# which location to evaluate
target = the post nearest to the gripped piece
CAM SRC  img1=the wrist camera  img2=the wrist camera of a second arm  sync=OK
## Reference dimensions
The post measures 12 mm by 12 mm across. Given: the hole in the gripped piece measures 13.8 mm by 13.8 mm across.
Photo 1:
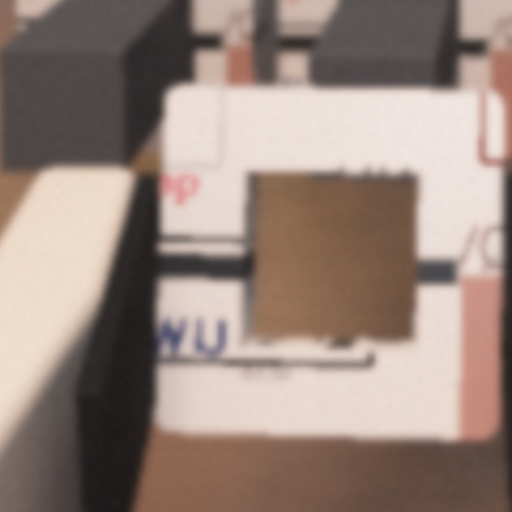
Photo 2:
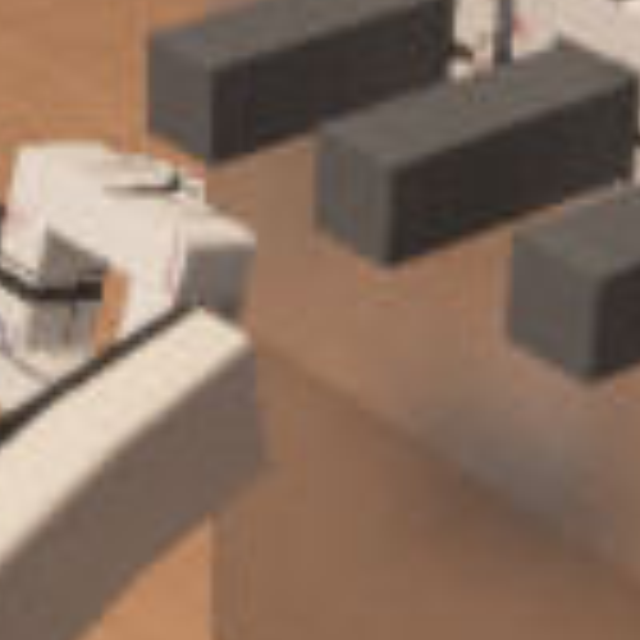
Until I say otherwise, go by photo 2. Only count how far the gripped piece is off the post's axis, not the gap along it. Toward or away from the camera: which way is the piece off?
Away from the camera
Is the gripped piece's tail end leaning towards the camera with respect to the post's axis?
yes
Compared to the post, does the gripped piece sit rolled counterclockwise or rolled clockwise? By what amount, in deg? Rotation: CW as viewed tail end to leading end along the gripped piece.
0°
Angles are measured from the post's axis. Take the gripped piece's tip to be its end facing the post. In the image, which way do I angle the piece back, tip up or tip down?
Tip up
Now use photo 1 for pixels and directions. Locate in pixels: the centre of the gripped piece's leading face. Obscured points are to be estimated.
(339, 254)
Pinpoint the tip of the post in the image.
(371, 119)
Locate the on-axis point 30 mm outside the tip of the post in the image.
(337, 213)
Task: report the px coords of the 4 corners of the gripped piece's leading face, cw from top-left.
(184, 89), (503, 95), (498, 424), (172, 416)
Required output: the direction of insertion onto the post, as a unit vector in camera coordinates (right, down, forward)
[0.06, -0.14, 0.99]
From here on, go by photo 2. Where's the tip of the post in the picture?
(351, 198)
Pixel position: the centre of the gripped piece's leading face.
(145, 310)
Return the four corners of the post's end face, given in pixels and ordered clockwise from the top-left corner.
(316, 126), (392, 167), (386, 270), (313, 227)
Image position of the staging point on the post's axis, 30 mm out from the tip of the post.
(121, 281)
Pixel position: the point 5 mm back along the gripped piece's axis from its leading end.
(108, 313)
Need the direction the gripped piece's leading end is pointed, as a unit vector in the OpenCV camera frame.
[0.78, -0.09, 0.61]
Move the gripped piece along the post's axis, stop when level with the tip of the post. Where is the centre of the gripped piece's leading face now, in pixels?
(348, 235)
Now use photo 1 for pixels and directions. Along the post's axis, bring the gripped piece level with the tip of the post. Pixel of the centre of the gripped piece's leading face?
(368, 165)
